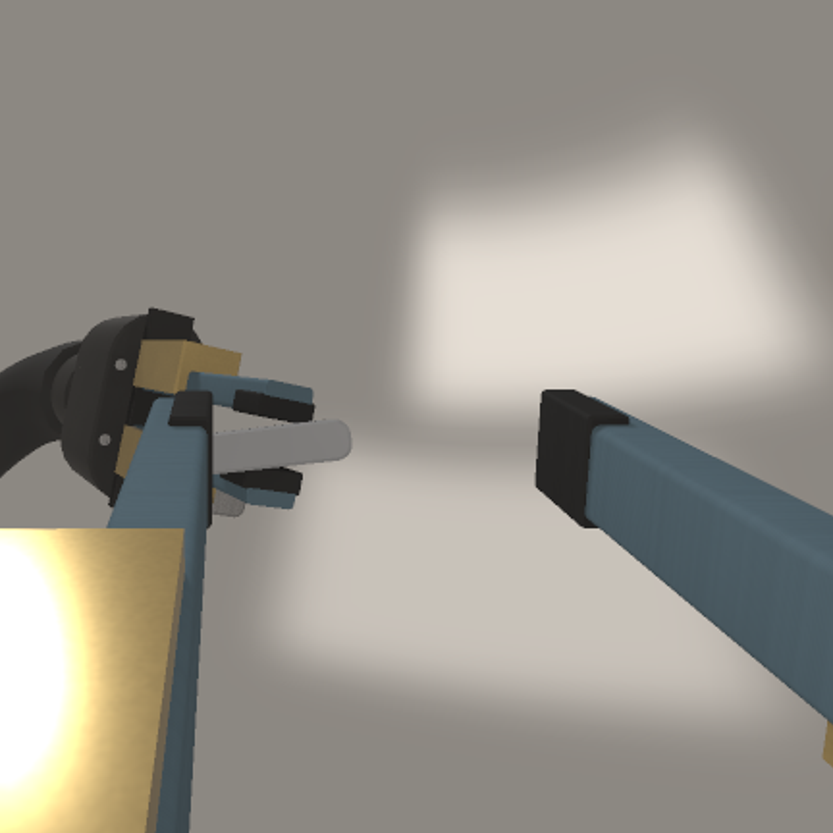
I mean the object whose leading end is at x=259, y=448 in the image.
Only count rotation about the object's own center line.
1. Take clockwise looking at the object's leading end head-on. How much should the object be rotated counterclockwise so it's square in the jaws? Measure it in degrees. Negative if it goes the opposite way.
-18

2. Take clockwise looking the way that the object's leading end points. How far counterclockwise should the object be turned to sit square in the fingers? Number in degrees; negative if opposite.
18

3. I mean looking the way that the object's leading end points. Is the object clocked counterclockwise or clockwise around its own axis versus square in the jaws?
clockwise
